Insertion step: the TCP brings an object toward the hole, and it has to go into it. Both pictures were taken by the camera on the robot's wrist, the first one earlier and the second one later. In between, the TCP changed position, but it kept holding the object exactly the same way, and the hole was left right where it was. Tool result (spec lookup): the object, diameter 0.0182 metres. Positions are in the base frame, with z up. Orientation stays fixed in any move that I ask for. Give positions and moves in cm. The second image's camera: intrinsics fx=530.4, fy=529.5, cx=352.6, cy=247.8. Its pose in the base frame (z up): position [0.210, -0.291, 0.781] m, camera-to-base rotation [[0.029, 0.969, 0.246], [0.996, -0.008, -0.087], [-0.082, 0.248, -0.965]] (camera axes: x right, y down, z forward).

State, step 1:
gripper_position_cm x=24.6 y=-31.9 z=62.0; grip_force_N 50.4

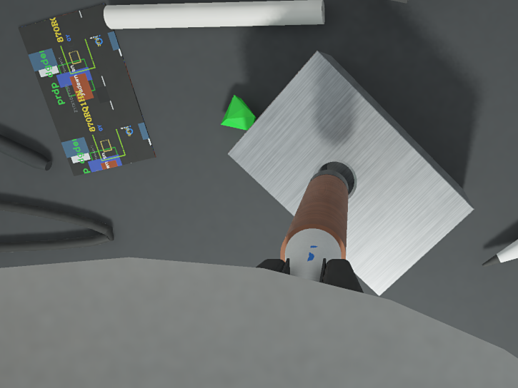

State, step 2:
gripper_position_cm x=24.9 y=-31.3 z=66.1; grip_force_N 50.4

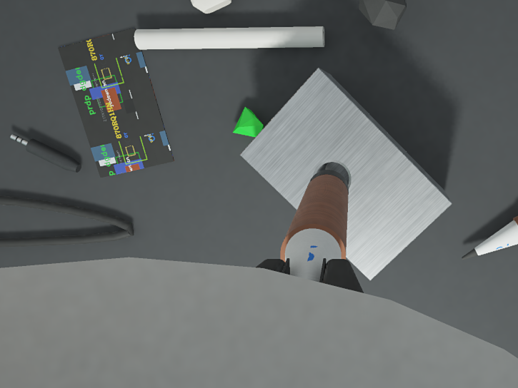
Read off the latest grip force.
50.4 N
